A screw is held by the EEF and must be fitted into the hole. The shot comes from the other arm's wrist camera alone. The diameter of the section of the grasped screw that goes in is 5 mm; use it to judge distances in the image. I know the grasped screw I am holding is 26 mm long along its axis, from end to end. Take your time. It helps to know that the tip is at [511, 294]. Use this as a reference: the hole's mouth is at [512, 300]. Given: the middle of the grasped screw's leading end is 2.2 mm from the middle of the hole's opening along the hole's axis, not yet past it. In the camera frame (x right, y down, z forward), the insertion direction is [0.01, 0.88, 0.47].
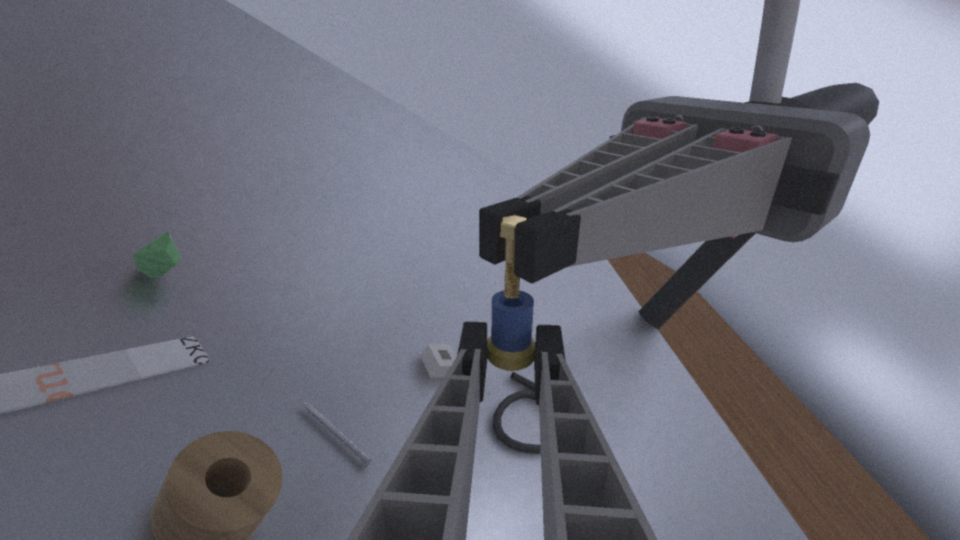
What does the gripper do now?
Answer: It's lined up and straight, so slide it straight in.
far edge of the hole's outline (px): [512, 295]
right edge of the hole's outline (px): [522, 300]
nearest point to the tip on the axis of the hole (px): [512, 294]
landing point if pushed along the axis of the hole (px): [511, 300]
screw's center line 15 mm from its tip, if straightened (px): [513, 252]
